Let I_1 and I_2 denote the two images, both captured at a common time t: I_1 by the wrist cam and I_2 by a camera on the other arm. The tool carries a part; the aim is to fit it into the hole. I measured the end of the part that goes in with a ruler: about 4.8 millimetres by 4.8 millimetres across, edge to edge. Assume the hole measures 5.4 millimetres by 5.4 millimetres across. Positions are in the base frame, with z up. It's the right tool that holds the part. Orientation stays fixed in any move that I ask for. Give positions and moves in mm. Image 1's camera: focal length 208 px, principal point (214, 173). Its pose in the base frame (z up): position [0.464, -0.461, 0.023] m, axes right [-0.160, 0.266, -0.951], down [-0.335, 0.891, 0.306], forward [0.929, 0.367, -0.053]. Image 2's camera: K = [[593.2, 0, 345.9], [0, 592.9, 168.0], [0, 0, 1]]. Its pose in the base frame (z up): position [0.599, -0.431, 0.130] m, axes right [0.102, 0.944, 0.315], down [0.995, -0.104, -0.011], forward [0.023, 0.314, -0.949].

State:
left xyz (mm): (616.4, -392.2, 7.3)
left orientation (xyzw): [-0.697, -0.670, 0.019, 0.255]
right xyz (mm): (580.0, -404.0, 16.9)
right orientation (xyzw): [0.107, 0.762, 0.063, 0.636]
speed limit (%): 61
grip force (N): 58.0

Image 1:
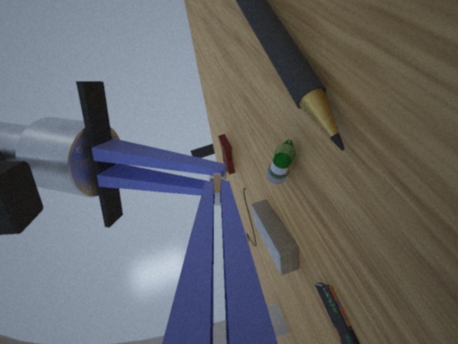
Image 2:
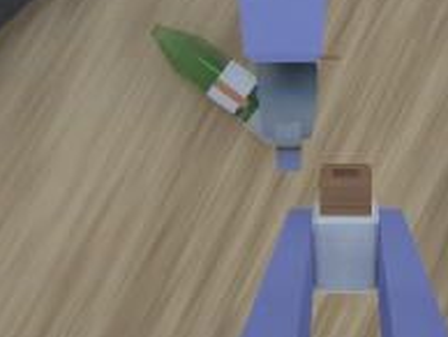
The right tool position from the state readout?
(580.0, -404.0, 16.9)
